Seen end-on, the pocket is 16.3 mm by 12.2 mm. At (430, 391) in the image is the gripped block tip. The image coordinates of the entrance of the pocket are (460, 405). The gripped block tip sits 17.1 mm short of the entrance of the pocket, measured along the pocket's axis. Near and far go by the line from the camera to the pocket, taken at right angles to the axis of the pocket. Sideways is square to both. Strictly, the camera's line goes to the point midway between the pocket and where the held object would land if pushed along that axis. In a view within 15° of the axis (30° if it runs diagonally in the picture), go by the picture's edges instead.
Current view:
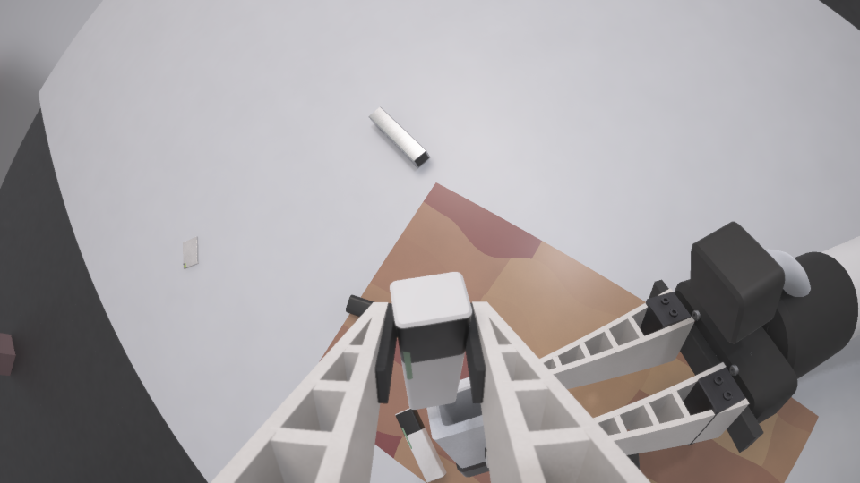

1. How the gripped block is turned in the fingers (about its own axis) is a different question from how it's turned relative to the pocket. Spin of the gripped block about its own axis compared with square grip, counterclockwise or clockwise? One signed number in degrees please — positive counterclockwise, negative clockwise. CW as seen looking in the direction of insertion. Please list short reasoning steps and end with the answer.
Across its tip, its midline runs from (409, 394) to (451, 387)
Square in the fingers, that would run from (408, 391) to (451, 391)
So it's rolled about 10° counterclockwise
Final answer: 10

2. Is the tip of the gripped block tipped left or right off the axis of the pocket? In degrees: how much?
11° left

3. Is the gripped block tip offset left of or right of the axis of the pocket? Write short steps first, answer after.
Tip at (430, 391), pocket at (460, 405)
Gap along the axis ≈ 17.1 mm
Pushed straight in, it lands at (446, 412)
Its miss has a component of 16.2 px left
Scale that way ≈ 2.81 px/mm
Offset = 16.2 / 2.81 = 5.8 mm
Final answer: Left

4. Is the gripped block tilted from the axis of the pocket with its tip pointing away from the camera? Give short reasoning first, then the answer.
Tip at (430, 391)
50 mm back along its center line: (430, 320)
If it were straight, that would be at (361, 293)
The difference has a component of 48.4 px towards the camera
At about 3.01 px/mm, that's 48.4 / 3.01 = 16.1 mm
Its rear end leans asin(16.1 / 50) = 19° that way, so its tip points away from the camera
Final answer: Yes

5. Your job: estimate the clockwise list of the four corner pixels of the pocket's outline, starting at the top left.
(436, 398), (478, 384), (486, 412), (442, 426)

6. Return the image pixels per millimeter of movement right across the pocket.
2.8

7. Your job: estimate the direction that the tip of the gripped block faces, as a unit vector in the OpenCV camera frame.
[0.01, 0.61, 0.79]
